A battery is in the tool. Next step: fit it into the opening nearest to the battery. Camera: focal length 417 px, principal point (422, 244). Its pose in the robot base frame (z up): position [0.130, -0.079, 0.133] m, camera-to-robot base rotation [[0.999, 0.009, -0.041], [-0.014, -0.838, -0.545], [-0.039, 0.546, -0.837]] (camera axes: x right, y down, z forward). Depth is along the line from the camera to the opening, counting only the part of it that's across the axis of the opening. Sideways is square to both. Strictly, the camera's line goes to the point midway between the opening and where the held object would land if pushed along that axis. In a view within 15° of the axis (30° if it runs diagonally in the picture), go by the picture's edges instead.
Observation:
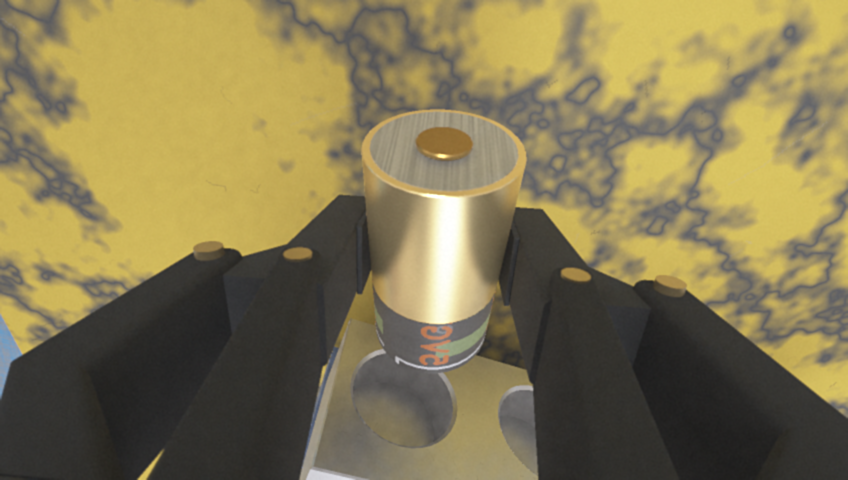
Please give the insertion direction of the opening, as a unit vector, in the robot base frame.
[-0.36, -0.93, 0.00]
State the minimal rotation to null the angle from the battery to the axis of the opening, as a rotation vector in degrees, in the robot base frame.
[-10, 4, -18]
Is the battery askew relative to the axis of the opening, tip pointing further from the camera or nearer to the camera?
further
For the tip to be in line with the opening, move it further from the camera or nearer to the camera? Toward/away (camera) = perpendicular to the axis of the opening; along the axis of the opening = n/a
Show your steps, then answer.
Tip at (430, 324), opening at (405, 393)
Gap along the axis ≈ 27.0 mm
Pushed straight in, it lands at (401, 378)
Its miss has a component of 10.7 px further from the camera
Scale that way ≈ 2.4 px/mm
Offset = 10.7 / 2.4 = 4.5 mm
Final answer: nearer
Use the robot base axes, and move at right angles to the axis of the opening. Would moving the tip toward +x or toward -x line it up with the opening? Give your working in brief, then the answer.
Move to the right ≈ 3.3 mm, along [0.88, -0.34, 0.32]
Move further from the camera ≈ -4.5 mm, along [0.30, -0.12, -0.95]
x: 3.3 × 0.88 + -4.5 × 0.3 = 1.6 mm
Final answer: +x
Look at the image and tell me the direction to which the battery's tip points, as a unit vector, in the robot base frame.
[-0.05, -0.98, -0.19]
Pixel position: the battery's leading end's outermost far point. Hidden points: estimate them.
(448, 285)
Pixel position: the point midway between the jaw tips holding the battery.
(437, 231)
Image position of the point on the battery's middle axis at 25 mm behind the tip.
(434, 267)
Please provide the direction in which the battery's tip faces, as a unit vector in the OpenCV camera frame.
[-0.03, 0.72, 0.69]
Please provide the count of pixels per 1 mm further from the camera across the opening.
2.5
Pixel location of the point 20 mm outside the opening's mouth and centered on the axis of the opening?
(427, 353)
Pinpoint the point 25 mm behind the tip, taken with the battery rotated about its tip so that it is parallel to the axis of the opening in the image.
(463, 261)
